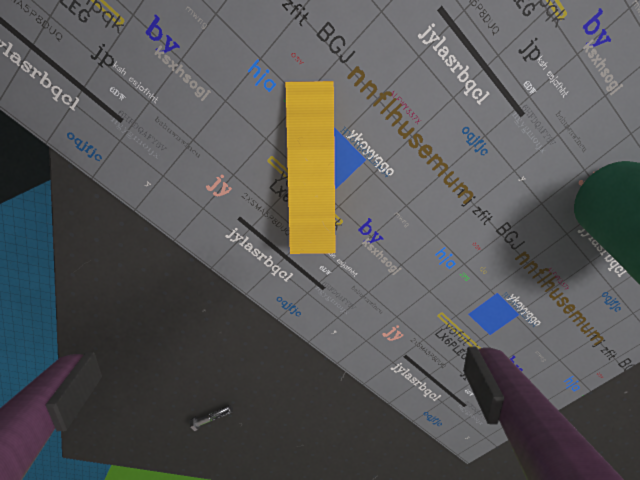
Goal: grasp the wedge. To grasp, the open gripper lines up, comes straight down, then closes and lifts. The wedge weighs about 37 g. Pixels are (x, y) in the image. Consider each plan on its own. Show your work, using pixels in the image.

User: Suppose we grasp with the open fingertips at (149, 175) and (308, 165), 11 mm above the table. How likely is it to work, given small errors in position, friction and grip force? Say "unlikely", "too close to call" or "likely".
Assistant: Way in: a finger hits the wedge at (309, 174).
Answer: unlikely

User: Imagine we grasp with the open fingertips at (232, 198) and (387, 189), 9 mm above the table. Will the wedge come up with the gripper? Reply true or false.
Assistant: Way in: clear.
The fingers overlap it by 15 mm from their tips.
Width at the pads: 25 mm
Once gripped, the pads press on it head-on.
Weight: about 37 g
Center of mass: (311, 187), 4 mm horizontally from the middle of where it's gripped
The pads can hold that.
Answer: true

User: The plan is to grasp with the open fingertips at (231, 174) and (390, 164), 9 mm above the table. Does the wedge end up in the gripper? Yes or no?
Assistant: Way in: clear.
The fingers overlap it by 10 mm from their tips.
Width at the pads: 25 mm
Once gripped, the pads press on it head-on.
Weight: about 37 g
Center of mass: (311, 187), 11 mm horizontally from the middle of where it's gripped
The pads can hold that.
Answer: Yes
